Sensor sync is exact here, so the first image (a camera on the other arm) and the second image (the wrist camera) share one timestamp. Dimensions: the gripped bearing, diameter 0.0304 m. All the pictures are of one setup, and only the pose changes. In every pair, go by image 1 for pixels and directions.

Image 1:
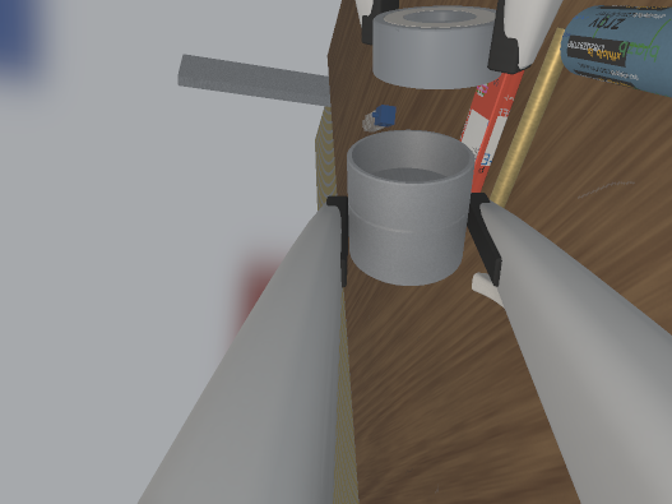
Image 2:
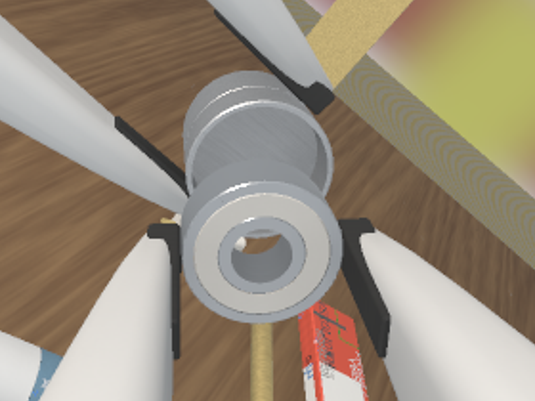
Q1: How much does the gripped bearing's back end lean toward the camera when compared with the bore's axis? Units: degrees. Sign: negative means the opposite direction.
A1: 0
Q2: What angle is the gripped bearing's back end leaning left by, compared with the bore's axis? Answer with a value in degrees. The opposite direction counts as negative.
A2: 0
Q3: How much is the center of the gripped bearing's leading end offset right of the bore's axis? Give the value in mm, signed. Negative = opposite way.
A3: 5

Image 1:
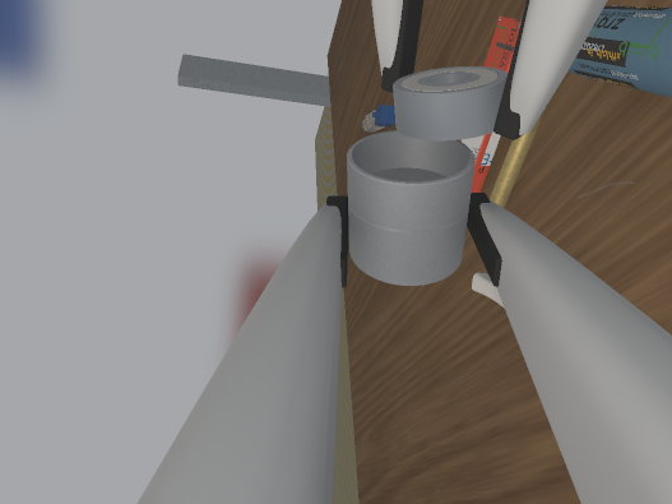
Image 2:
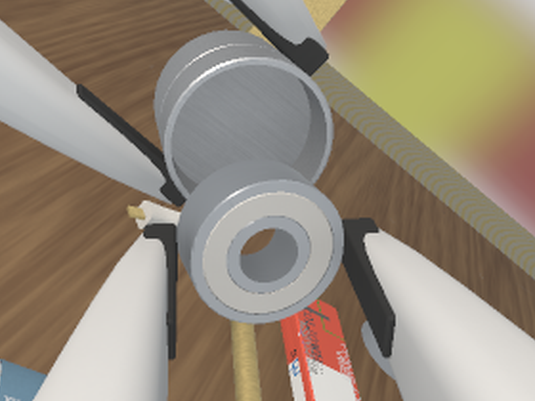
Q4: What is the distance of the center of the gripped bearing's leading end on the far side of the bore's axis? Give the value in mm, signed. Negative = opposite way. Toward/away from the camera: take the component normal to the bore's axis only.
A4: 14
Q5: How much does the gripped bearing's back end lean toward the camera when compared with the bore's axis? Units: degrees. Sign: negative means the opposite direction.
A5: -4
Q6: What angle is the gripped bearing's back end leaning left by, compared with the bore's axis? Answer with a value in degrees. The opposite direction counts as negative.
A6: 6
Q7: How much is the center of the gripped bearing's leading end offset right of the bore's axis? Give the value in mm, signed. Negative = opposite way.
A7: 10

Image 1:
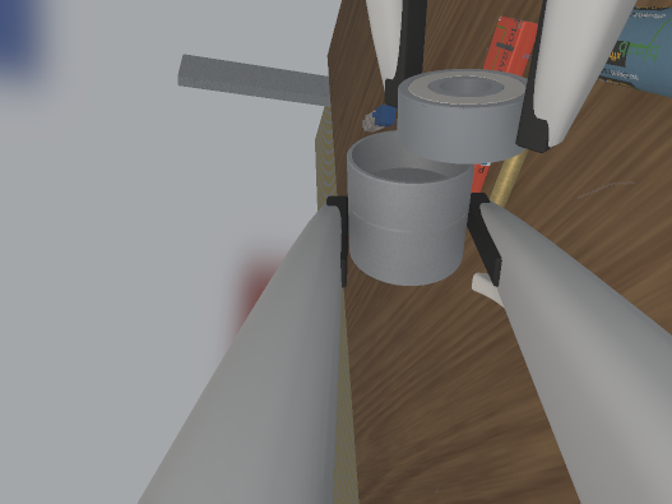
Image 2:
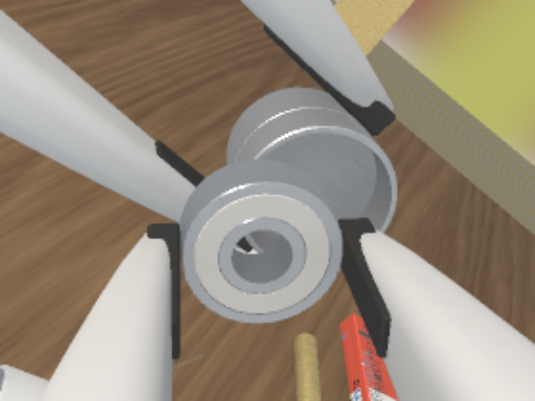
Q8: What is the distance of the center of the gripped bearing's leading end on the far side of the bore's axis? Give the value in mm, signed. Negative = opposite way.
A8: -7
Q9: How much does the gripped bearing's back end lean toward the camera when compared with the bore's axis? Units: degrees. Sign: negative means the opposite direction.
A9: -1
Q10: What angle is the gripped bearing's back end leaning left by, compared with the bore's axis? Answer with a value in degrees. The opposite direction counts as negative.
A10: 1
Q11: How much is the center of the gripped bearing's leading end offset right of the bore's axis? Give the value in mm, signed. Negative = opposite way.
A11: 12

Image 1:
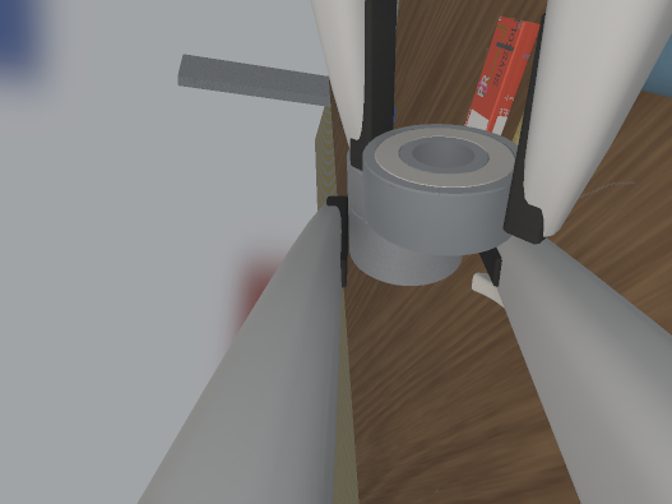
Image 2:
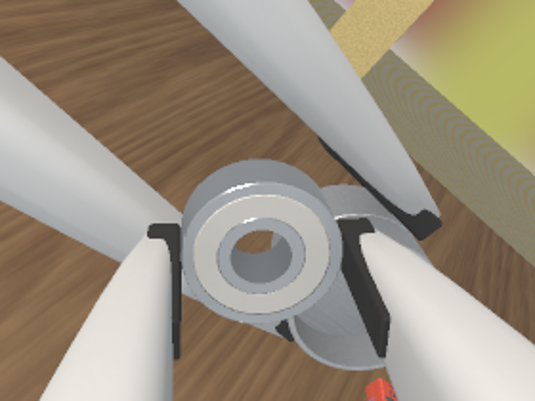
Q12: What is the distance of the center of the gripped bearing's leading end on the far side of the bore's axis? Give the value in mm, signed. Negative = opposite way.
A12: -33
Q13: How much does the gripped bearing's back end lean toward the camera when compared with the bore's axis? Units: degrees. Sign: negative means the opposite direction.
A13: 0
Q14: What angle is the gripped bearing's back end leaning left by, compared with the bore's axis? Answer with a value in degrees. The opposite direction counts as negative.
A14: 0
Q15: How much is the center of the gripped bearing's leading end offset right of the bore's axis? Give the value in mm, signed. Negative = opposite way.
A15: 7

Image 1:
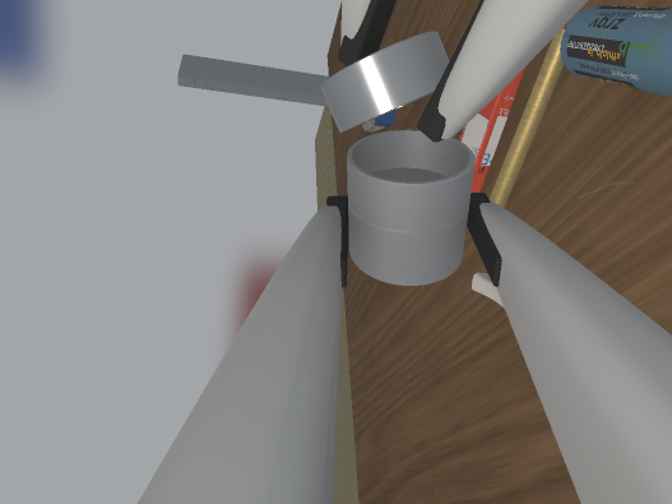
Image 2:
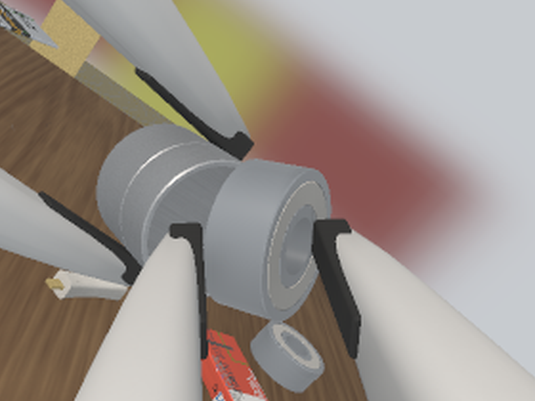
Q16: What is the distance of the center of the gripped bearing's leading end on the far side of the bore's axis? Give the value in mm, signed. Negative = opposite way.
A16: -5
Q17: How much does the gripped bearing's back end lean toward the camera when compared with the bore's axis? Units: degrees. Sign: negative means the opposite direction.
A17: -20
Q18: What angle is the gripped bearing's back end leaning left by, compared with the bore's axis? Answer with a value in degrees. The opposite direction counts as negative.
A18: 24
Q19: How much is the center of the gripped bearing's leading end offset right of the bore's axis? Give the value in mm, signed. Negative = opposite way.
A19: -4

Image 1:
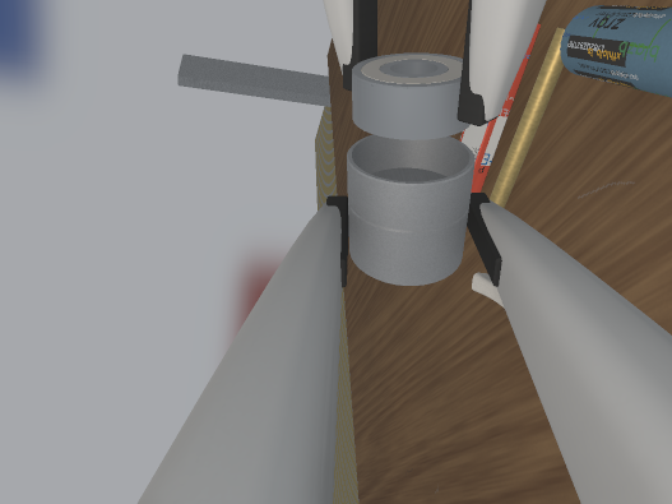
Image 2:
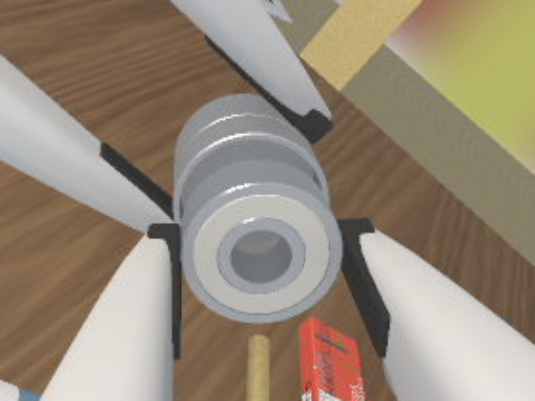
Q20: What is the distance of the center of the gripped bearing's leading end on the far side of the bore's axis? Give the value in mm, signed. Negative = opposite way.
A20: 0
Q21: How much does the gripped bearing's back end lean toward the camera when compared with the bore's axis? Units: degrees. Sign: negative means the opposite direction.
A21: 0
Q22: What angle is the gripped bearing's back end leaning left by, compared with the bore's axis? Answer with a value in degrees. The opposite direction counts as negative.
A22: 0
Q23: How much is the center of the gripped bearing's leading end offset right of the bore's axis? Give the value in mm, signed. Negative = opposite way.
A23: 0
